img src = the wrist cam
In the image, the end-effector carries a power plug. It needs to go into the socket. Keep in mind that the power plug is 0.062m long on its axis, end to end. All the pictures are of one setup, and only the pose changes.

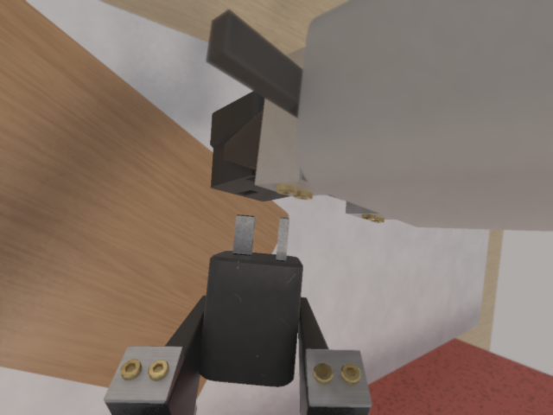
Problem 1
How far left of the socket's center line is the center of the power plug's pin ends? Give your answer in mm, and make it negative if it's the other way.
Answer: -2.1
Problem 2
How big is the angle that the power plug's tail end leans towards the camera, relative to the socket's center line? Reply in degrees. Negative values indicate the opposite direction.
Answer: -8
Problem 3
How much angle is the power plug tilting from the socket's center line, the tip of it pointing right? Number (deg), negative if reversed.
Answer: 3
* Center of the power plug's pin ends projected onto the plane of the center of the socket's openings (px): [263, 191]
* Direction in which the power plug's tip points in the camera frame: [0.09, -0.99, 0.07]

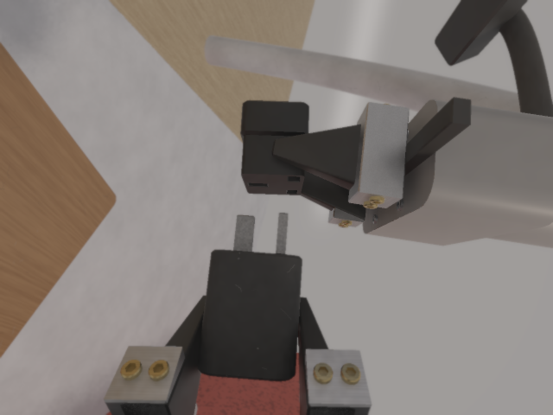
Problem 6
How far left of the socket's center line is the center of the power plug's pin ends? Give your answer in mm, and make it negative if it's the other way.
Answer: 4.4
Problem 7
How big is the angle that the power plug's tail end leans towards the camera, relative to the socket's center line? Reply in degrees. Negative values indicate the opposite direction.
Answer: -1
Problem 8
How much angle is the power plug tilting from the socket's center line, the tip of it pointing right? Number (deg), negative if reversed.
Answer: 2
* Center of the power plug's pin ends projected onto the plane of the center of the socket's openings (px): [264, 181]
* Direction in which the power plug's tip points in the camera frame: [0.08, -0.98, 0.21]

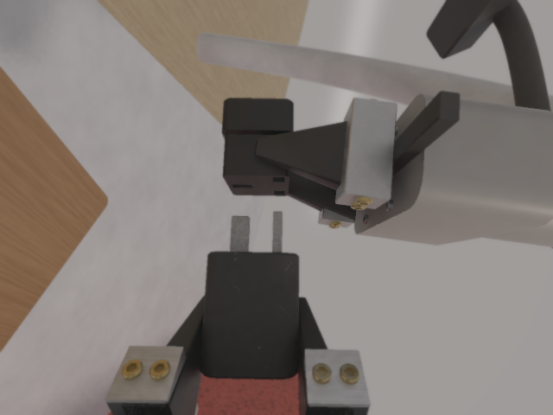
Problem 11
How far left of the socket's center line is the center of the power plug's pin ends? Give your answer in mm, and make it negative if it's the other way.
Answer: 0.0
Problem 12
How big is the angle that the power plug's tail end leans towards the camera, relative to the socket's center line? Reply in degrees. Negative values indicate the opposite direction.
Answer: 0
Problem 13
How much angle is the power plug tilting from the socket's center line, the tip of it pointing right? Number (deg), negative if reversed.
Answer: 0
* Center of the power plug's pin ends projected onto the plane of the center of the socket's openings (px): [258, 186]
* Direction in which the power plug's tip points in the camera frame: [0.02, -0.98, 0.21]

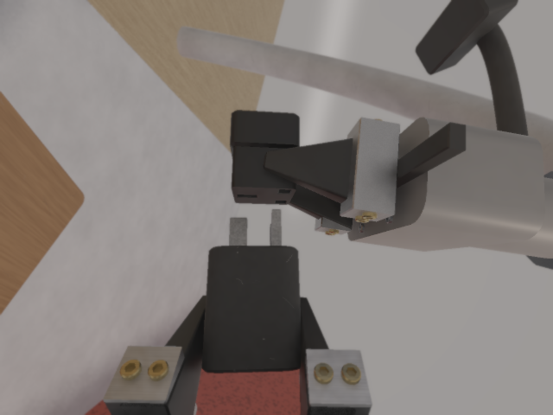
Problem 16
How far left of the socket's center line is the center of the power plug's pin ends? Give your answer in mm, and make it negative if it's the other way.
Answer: 3.5
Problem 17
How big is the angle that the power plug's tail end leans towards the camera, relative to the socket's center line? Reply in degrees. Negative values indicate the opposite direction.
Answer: 8
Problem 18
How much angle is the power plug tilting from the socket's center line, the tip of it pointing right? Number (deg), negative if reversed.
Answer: -1
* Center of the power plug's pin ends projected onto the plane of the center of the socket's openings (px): [255, 196]
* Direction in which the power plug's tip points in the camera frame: [-0.02, -0.94, 0.33]

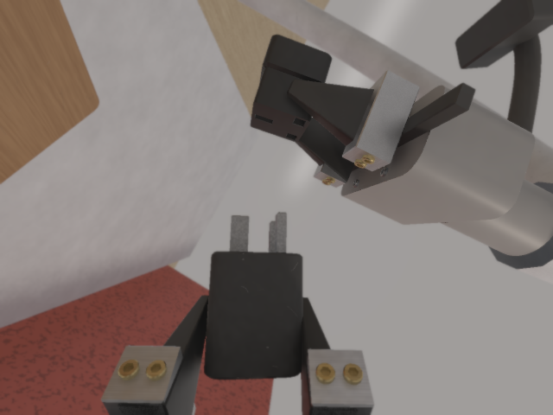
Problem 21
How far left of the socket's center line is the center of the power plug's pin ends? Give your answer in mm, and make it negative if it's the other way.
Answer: -3.6
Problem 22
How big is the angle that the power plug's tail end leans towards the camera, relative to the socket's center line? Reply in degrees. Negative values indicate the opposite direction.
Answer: 6
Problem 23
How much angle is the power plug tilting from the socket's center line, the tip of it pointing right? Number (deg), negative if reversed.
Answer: -15
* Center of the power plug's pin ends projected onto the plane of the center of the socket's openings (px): [287, 117]
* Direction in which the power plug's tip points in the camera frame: [0.02, -0.98, 0.21]

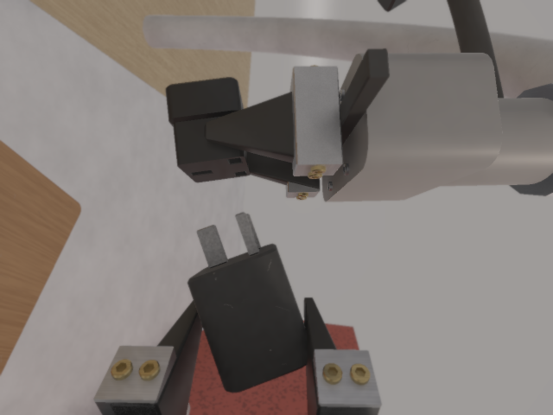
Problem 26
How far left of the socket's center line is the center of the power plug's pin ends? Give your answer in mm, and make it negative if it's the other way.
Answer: 0.7
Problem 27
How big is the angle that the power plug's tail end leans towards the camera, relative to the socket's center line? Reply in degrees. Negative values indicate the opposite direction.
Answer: -3
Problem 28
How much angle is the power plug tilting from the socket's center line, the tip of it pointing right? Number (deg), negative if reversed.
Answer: -12
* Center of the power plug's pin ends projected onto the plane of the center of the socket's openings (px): [215, 167]
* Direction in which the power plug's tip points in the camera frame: [-0.34, -0.94, 0.03]

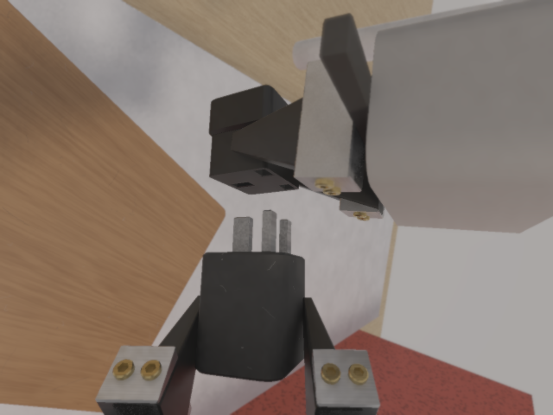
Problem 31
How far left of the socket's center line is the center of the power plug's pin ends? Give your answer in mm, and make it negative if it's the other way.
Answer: -1.4
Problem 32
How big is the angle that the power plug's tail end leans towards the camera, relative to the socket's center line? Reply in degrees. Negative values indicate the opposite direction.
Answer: 0
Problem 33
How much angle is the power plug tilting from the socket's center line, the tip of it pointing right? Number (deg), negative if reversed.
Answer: 0
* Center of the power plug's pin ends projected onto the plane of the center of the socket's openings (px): [259, 187]
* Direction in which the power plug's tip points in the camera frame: [0.02, -0.98, 0.21]

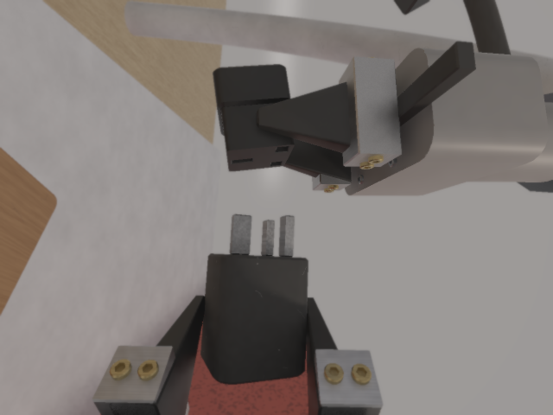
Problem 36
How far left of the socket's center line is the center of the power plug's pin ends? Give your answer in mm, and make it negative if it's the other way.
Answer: 3.8
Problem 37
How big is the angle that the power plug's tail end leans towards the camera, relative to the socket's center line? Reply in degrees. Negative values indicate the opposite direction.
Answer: 1
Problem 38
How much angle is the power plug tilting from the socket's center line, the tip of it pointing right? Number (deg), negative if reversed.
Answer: 11
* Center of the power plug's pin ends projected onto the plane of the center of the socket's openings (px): [250, 161]
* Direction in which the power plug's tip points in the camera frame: [0.04, -0.99, 0.15]
